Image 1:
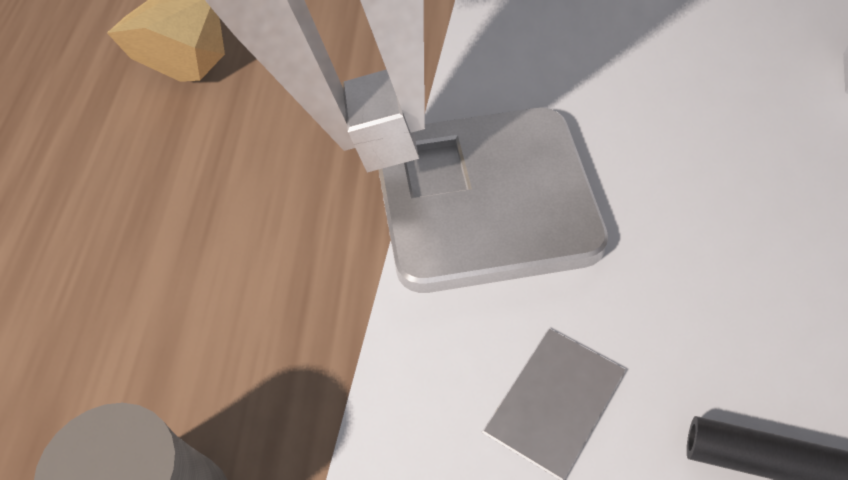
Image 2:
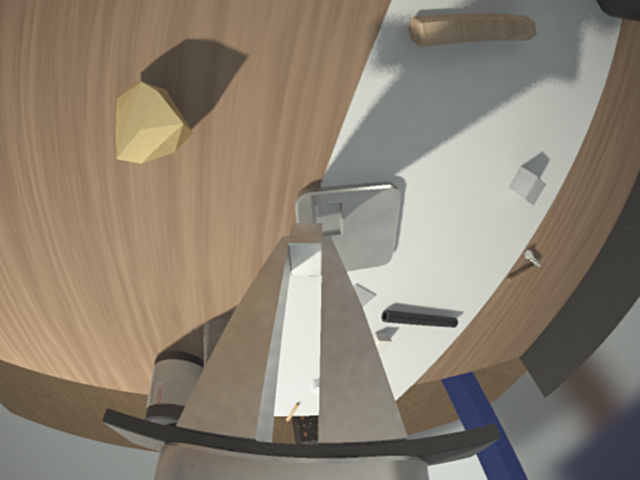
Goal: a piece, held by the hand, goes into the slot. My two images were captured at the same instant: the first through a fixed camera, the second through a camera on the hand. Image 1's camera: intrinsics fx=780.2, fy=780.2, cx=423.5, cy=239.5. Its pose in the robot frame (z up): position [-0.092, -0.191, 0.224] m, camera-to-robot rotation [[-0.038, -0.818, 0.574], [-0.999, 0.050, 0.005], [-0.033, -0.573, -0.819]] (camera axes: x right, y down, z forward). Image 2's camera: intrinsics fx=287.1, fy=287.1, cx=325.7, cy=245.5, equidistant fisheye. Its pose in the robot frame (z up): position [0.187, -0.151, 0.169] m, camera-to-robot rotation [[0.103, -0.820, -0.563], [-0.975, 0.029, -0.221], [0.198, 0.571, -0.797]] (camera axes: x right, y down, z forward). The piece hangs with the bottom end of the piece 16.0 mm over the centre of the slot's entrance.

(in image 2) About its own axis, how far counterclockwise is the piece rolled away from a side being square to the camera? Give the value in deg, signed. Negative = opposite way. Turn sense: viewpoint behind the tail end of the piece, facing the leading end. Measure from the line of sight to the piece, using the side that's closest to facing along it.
7
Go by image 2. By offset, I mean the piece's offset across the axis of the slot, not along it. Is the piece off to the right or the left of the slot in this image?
The left
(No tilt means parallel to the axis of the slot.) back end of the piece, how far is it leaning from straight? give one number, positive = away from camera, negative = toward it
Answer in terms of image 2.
-3°
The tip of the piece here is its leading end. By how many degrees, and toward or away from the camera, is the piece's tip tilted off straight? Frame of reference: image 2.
3 degrees, away from the camera.
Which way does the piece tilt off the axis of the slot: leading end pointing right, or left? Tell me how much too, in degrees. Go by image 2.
11° right
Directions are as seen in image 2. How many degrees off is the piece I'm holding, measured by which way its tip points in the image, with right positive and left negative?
11°
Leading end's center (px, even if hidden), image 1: [389, 142]
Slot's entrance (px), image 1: [435, 165]
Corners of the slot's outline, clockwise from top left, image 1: [403, 144], [455, 137], [468, 187], [413, 195]
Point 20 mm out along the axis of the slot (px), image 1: [433, 127]
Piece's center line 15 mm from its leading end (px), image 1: [377, 113]
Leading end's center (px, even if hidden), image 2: [307, 238]
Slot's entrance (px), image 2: [327, 221]
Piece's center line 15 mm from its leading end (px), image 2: [306, 252]
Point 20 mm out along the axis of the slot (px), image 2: [333, 238]
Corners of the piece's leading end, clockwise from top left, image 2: [293, 223], [320, 223], [321, 251], [295, 251]
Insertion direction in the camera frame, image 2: [-0.20, -0.57, 0.80]
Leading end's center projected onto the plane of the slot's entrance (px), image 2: [304, 224]
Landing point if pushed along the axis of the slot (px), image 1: [392, 172]
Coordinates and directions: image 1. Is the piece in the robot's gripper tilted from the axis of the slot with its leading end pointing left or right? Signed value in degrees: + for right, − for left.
11
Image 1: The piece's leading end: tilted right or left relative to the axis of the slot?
Right
